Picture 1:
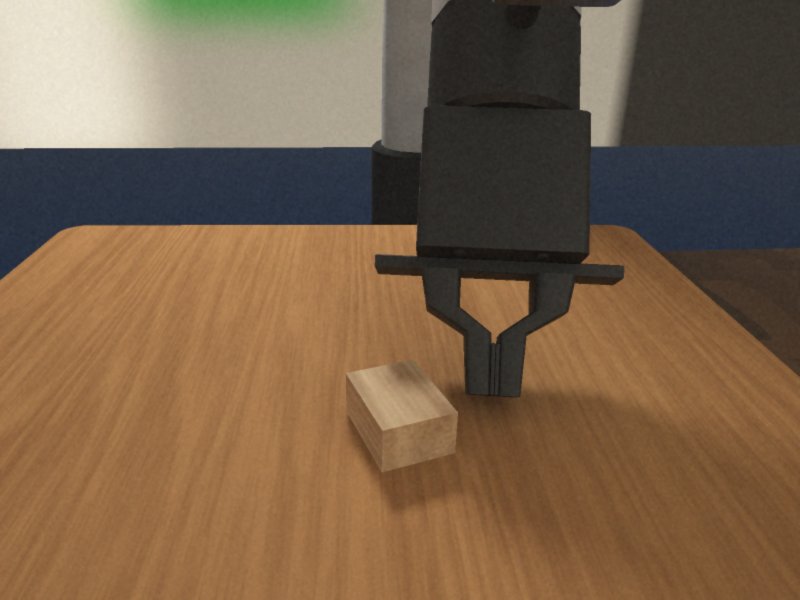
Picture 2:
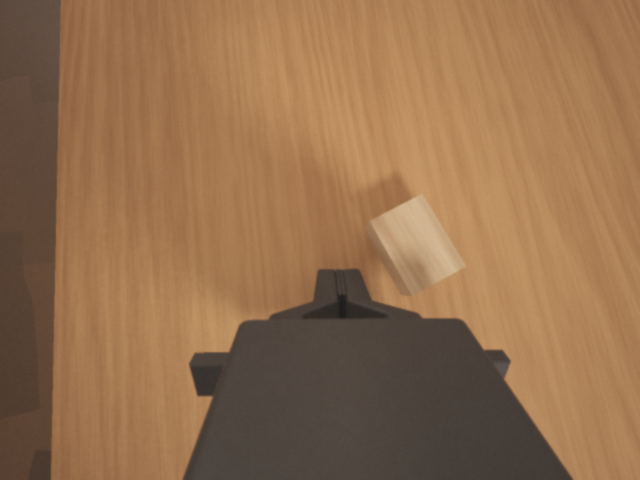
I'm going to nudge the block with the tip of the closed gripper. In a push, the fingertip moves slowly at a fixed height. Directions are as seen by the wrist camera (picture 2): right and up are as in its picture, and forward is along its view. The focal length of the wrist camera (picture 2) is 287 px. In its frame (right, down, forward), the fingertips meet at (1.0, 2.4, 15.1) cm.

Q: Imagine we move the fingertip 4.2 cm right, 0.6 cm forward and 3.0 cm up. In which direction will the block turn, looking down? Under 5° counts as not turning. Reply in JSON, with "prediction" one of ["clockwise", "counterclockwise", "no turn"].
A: {"prediction": "clockwise"}
